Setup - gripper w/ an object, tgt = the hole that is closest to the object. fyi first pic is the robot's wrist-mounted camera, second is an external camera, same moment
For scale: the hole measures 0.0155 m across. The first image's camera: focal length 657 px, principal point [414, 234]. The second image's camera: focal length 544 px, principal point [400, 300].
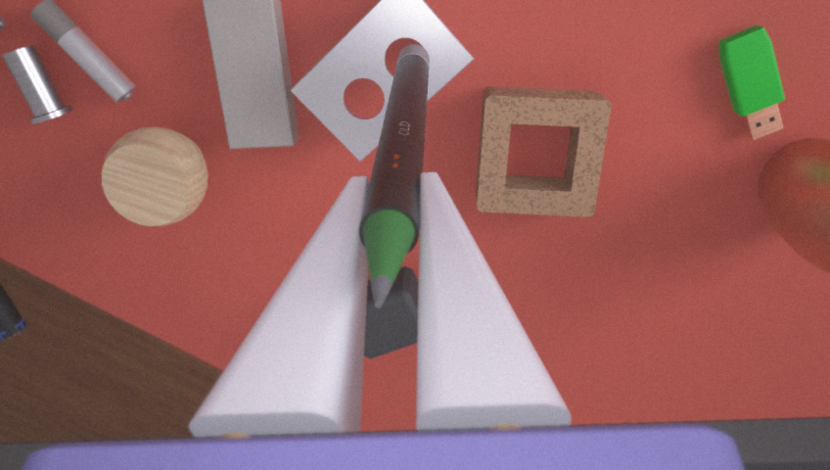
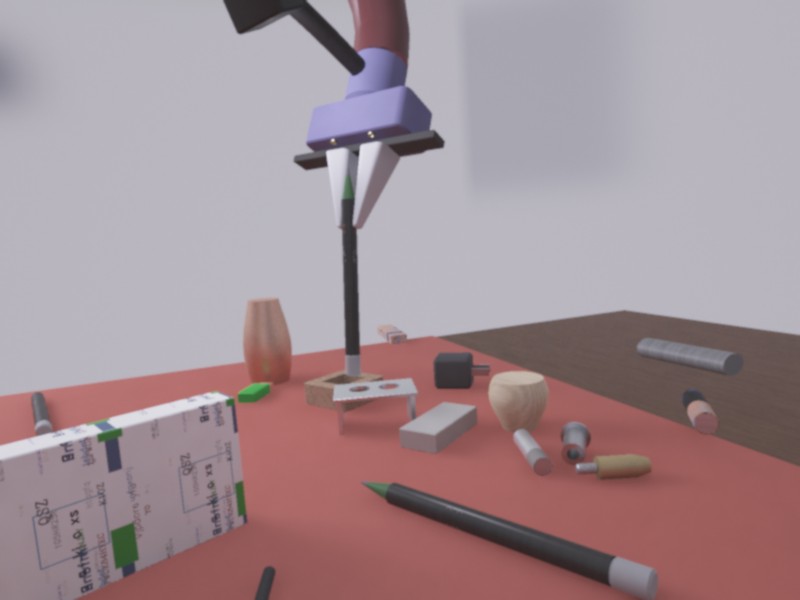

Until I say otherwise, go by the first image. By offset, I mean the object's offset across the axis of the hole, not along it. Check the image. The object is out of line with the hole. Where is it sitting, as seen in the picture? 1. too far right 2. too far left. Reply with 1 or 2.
1
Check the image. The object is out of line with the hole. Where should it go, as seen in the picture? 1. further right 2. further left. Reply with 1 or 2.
2
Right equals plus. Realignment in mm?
-3.5 mm
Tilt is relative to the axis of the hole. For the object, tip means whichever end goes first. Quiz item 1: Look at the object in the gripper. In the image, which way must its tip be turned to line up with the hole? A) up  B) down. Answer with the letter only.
B
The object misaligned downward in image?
No
